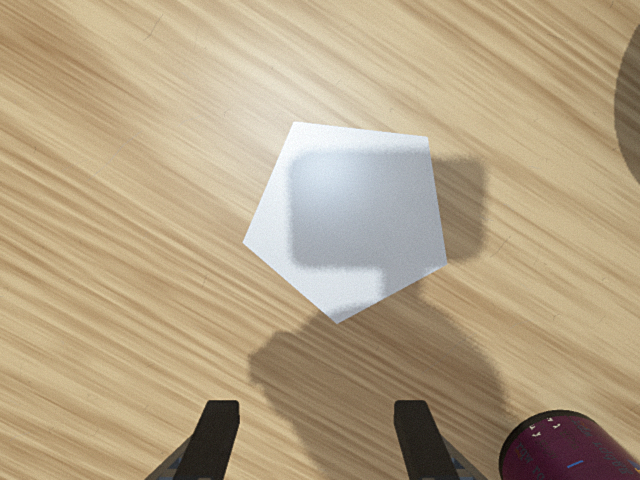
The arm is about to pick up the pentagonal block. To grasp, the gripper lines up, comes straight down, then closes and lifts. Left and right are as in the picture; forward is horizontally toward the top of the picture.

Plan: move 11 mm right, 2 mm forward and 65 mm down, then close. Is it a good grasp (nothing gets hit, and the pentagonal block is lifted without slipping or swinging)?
No.
